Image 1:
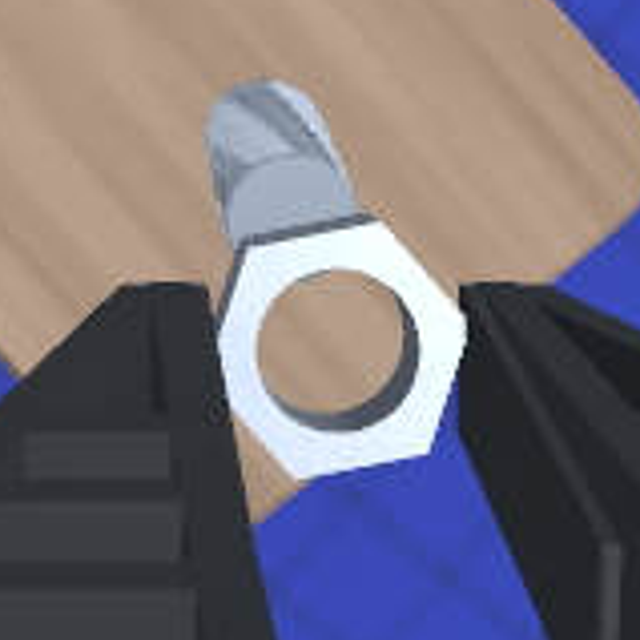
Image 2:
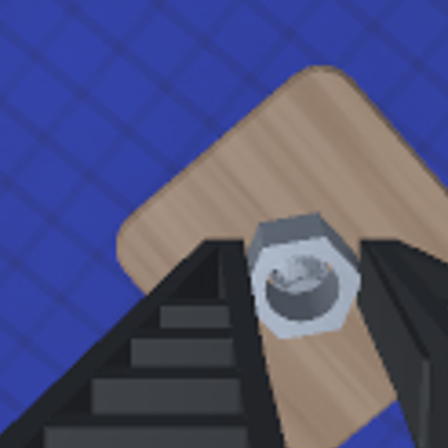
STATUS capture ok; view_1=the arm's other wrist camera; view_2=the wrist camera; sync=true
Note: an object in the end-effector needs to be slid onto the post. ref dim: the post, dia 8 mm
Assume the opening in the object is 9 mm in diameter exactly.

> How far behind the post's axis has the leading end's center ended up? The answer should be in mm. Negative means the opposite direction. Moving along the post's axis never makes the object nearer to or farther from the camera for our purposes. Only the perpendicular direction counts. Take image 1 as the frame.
6.6

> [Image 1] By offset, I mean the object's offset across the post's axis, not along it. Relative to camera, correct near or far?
Near

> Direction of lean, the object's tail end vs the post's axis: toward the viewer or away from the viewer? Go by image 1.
toward
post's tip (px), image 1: [290, 219]
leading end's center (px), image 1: [325, 334]
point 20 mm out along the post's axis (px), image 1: [327, 334]
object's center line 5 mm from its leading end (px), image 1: [334, 346]
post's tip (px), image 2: [309, 305]
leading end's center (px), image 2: [296, 261]
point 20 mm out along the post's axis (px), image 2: [330, 368]
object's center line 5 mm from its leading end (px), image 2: [300, 281]
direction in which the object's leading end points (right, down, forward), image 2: [0.00, -0.33, 0.95]
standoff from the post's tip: 1.5 mm
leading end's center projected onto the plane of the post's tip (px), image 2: [295, 257]
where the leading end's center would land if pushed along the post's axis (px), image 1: [322, 325]
